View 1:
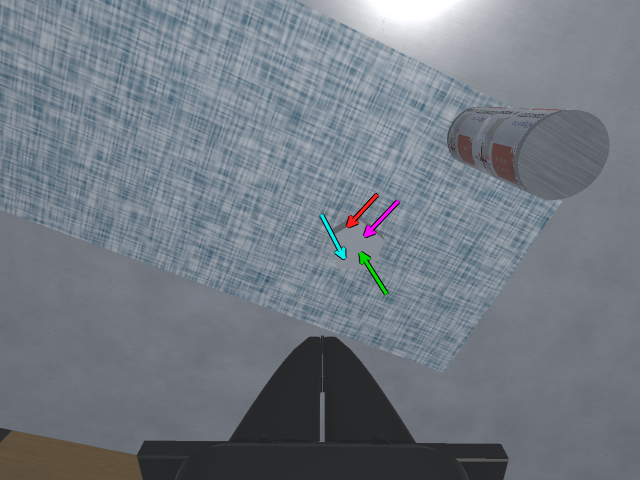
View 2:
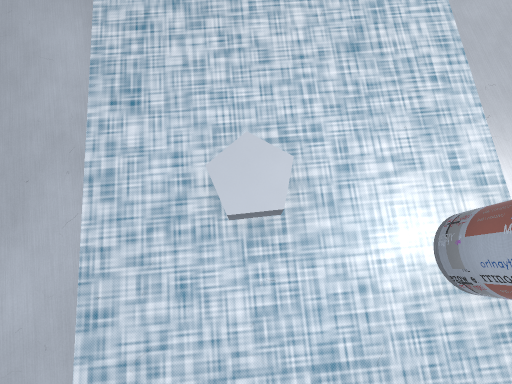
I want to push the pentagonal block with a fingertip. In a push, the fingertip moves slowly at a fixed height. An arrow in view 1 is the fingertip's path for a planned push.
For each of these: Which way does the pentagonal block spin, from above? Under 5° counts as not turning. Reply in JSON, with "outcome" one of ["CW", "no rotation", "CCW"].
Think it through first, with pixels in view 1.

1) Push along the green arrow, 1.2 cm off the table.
Center of mass: [355, 244]
Path: [386, 293] to [361, 253]
The line of the push goes through the center of mass.
That leaves almost no lever to turn it.
Answer: {"outcome": "no rotation"}
